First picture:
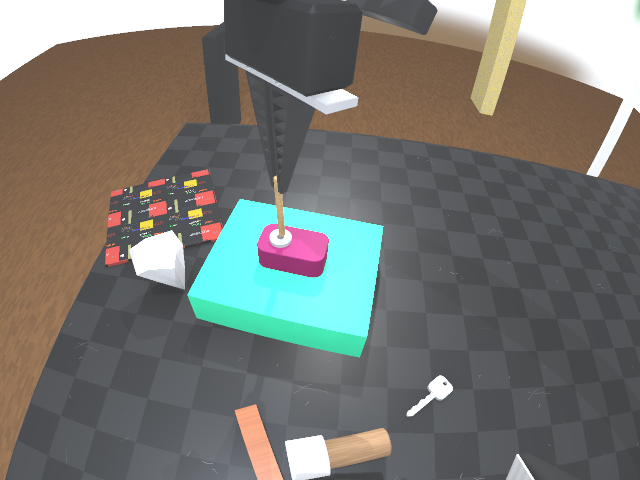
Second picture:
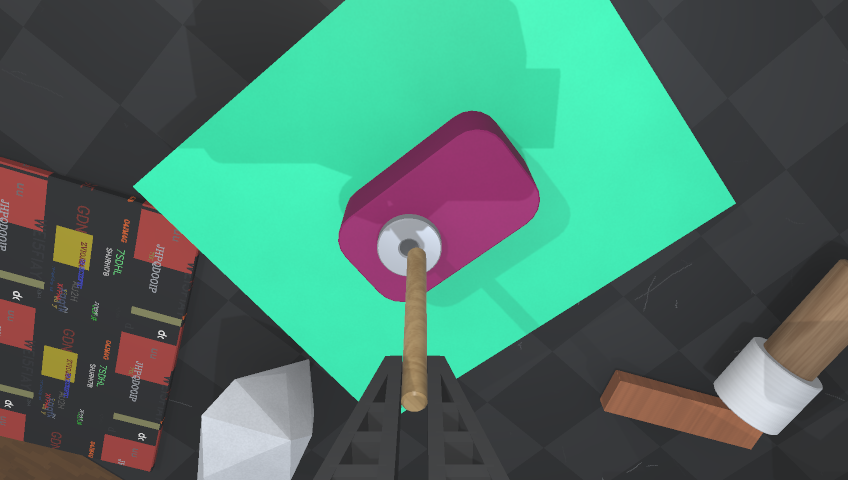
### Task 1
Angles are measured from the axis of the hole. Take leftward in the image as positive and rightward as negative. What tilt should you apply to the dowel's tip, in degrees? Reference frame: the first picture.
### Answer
2.5°

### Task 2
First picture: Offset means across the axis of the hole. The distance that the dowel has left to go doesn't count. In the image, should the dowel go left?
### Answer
Yes

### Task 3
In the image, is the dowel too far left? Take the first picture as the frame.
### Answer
No

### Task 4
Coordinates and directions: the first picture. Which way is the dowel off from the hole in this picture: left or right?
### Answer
right

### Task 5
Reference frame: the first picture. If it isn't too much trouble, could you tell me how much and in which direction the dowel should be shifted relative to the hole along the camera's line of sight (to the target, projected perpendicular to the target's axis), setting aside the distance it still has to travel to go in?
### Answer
1.9 mm away from the camera

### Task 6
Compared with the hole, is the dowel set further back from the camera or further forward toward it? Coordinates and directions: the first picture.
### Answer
Further forward

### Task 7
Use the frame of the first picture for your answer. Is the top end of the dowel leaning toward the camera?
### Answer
Yes

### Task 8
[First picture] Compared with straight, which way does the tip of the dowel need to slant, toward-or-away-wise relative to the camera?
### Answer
Toward the camera
